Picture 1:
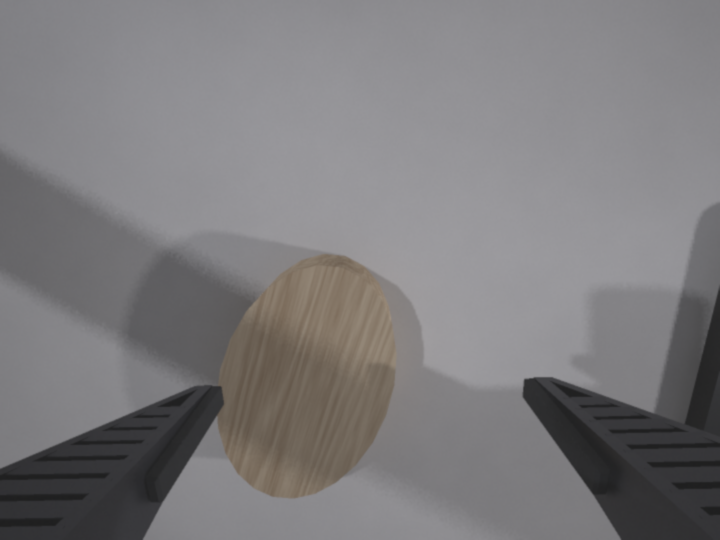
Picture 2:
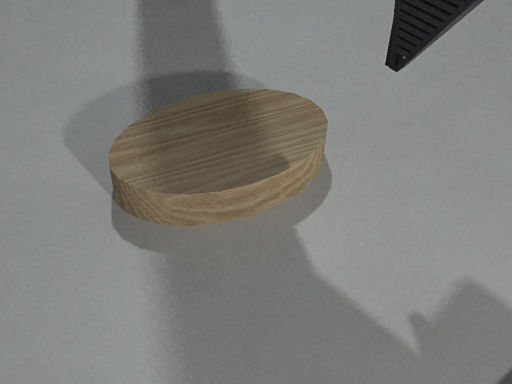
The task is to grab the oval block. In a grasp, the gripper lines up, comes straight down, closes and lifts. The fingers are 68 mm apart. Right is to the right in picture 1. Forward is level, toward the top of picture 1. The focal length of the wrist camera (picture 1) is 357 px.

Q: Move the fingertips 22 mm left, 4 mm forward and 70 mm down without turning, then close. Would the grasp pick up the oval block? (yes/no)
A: no

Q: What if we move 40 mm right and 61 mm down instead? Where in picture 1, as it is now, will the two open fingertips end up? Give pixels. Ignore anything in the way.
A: [385, 304] and [560, 299]

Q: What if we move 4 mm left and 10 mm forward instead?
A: [203, 355] and [510, 347]

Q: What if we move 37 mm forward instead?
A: [206, 232] and [543, 220]

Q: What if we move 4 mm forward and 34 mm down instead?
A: [263, 321] and [477, 315]
